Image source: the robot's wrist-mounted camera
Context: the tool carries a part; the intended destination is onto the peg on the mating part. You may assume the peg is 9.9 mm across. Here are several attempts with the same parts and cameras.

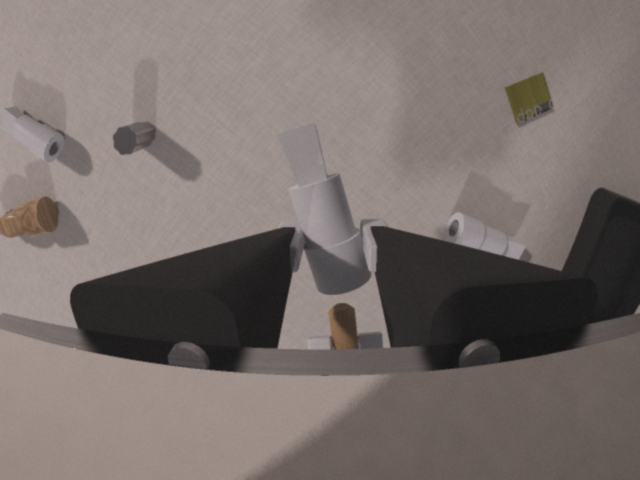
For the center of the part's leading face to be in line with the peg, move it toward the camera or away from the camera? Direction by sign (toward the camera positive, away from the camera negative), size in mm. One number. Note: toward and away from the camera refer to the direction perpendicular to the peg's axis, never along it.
1.2

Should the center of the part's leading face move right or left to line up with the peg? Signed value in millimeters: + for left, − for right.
2.4

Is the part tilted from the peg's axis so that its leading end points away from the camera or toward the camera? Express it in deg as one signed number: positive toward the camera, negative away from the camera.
1

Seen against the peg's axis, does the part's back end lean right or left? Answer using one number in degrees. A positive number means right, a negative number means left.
-9
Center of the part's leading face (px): [344, 281]
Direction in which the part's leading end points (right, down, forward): [0.29, 0.92, 0.26]
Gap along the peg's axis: 9.5 mm

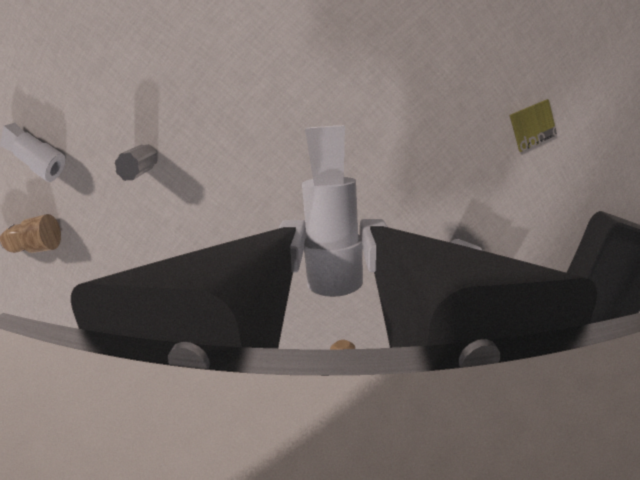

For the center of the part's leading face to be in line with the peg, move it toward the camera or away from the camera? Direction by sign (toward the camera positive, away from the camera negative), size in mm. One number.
3.9

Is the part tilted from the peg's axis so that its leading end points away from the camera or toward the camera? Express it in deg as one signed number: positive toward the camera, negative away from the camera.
-3

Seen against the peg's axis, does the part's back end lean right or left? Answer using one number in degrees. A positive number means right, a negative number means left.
3
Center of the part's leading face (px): [335, 282]
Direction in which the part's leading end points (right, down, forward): [0.07, 0.94, 0.35]
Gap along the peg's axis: 24.5 mm

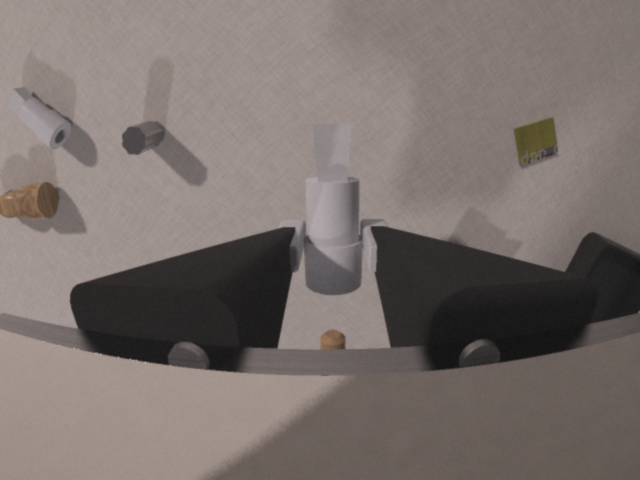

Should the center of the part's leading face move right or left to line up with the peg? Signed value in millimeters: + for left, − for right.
0.4

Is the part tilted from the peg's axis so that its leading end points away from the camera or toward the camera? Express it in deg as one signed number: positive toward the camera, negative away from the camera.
0

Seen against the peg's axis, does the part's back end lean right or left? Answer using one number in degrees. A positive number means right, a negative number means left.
0
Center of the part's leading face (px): [333, 282]
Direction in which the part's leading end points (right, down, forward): [0.02, 0.95, 0.30]
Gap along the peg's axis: 21.9 mm

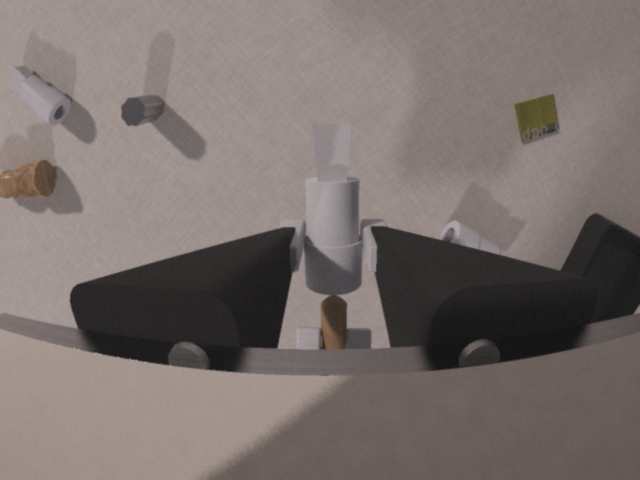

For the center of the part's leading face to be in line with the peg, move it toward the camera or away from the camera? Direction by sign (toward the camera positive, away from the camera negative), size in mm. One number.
0.0

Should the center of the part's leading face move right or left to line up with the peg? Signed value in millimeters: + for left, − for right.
0.0

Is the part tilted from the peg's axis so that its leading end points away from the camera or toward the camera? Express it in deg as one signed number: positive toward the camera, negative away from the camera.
0

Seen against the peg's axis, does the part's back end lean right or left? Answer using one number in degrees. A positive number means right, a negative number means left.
0
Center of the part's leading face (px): [333, 282]
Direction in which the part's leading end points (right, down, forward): [0.02, 0.95, 0.30]
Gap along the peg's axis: 6.6 mm

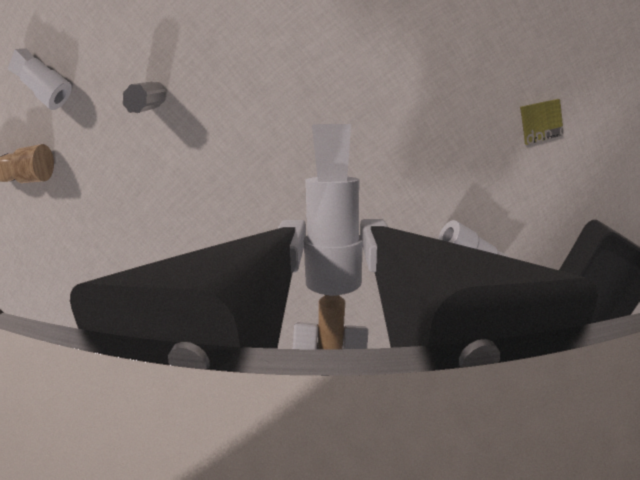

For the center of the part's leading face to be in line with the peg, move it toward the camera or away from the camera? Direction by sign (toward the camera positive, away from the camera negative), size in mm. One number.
-0.2

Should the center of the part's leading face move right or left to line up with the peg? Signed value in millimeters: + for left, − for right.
0.3

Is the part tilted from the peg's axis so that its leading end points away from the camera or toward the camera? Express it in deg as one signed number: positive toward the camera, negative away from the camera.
2

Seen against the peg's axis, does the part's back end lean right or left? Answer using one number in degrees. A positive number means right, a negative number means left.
-2
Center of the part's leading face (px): [333, 282]
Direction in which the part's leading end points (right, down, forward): [0.02, 0.95, 0.30]
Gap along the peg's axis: 5.9 mm
